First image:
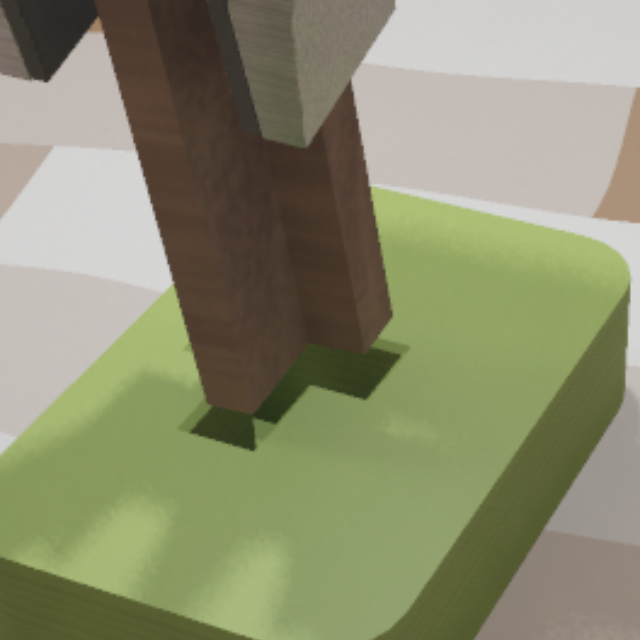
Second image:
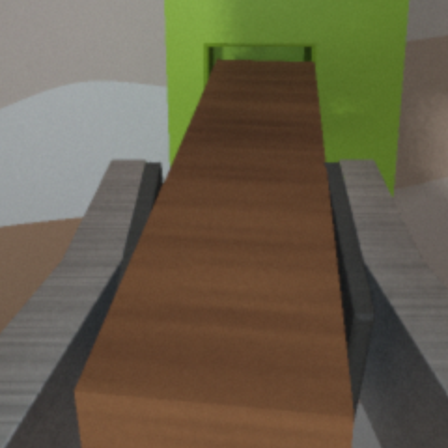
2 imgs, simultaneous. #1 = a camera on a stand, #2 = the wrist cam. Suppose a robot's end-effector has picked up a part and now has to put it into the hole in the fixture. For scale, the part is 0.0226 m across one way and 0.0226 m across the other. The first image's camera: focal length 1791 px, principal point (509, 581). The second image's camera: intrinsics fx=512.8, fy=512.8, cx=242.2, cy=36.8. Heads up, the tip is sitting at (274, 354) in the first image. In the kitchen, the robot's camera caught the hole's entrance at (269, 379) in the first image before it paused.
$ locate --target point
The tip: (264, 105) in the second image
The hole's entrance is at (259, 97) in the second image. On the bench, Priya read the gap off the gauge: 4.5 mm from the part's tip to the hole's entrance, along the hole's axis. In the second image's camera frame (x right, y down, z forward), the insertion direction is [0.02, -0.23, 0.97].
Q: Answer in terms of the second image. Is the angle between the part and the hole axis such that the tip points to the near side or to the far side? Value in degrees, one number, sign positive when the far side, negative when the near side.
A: -3

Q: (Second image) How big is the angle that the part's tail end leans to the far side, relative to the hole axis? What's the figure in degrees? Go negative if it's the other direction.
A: +3

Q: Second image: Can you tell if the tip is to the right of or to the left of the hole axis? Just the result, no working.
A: right

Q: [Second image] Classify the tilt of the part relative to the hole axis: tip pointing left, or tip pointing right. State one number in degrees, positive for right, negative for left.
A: +5

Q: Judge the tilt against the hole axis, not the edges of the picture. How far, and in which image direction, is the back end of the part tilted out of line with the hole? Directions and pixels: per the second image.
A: 5° to the left
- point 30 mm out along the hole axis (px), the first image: (246, 171)
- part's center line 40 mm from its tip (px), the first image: (205, 65)
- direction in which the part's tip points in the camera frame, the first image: [0.10, 0.70, 0.70]
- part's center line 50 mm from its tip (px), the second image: (246, 250)
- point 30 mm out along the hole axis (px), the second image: (261, 152)
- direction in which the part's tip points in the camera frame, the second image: [0.10, -0.29, 0.95]
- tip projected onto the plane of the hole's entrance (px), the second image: (264, 98)
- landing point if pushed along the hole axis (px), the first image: (277, 383)
